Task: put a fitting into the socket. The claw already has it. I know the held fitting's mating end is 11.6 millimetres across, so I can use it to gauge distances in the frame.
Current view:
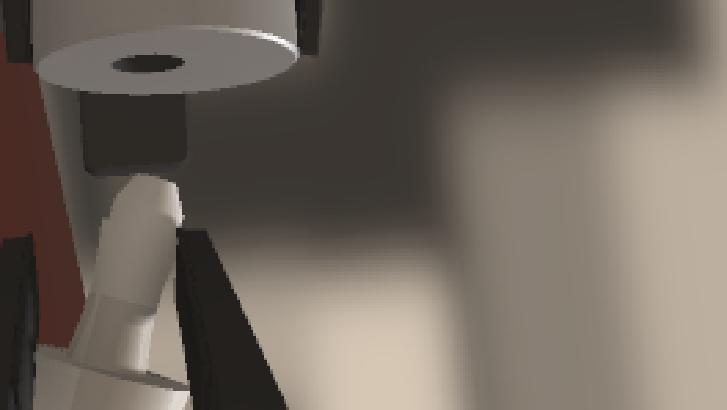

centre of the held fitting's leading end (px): (156, 180)
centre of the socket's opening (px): (148, 63)
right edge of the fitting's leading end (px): (176, 185)
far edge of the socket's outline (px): (148, 72)
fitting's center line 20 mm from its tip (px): (124, 297)
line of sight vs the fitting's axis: 82 deg
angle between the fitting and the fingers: 59 deg
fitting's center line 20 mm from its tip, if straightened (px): (161, 301)
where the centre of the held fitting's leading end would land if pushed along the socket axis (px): (150, 56)
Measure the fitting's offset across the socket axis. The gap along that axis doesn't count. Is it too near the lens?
Yes
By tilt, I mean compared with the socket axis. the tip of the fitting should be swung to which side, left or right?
left
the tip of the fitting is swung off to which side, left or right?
right
